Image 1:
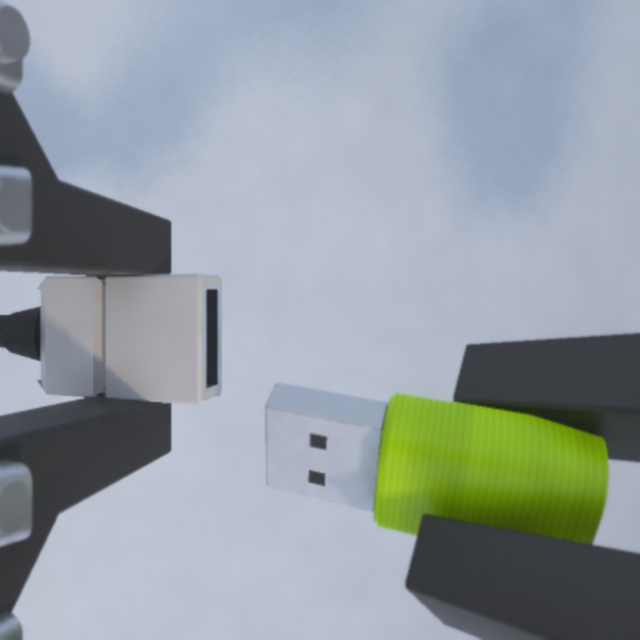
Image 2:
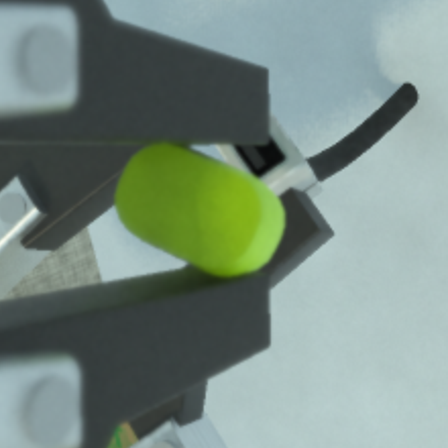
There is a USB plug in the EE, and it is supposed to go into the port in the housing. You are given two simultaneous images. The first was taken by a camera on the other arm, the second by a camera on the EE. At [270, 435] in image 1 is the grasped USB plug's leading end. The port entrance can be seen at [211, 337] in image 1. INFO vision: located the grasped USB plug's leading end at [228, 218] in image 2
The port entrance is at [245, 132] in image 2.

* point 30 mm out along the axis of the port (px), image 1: [472, 344]
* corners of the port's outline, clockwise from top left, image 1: [205, 288], [217, 289], [217, 384], [205, 388]
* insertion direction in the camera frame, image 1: [-0.91, 0.00, 0.41]
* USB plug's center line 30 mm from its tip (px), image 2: [189, 206]
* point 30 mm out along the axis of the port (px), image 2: [192, 64]
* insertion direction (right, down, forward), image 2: [0.21, 0.18, 0.96]
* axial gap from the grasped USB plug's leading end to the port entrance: 0.0094 m
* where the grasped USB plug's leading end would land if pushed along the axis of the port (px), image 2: [242, 228]
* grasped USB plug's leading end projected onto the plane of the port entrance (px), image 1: [191, 428]
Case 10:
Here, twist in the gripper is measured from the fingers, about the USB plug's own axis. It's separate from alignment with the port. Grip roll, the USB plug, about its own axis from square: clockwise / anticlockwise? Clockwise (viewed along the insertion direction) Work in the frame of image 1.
clockwise
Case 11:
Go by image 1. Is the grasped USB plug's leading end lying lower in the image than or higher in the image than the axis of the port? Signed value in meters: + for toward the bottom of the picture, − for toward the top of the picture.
0.0112
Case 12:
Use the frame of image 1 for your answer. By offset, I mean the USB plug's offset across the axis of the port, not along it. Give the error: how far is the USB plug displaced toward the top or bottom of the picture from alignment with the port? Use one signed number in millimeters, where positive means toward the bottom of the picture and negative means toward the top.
+11.2 mm
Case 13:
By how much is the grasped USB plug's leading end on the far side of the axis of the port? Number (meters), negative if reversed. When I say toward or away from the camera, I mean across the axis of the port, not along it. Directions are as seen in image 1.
-0.0060
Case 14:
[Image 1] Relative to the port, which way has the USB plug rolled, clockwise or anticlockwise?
anticlockwise
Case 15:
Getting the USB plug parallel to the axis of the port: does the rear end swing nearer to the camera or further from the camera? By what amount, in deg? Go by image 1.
nearer, 1.4°
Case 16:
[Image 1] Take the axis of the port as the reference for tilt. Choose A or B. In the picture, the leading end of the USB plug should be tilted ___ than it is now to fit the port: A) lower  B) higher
A
